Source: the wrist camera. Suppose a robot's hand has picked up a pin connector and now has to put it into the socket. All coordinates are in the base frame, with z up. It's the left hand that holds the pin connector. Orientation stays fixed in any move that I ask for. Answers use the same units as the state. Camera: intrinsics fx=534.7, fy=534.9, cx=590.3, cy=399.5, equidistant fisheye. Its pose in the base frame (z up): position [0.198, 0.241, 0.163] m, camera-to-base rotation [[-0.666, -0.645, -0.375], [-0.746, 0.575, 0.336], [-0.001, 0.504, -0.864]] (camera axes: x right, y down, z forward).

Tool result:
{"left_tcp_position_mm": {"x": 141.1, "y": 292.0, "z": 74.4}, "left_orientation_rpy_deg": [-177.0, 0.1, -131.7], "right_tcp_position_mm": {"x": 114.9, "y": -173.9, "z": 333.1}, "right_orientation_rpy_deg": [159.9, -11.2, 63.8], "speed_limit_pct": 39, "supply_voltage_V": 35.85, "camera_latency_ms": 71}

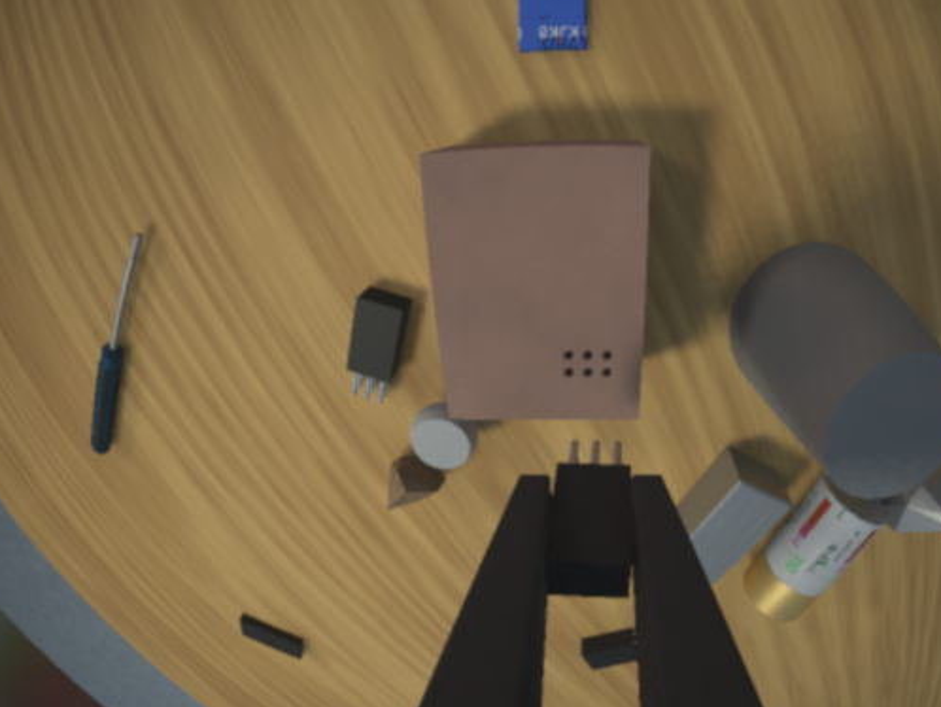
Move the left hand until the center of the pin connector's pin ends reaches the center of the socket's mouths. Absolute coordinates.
{"x": 151.6, "y": 285.3, "z": 52.2}
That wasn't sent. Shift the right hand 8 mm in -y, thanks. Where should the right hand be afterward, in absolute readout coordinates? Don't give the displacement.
{"x": 114.9, "y": -181.9, "z": 333.1}
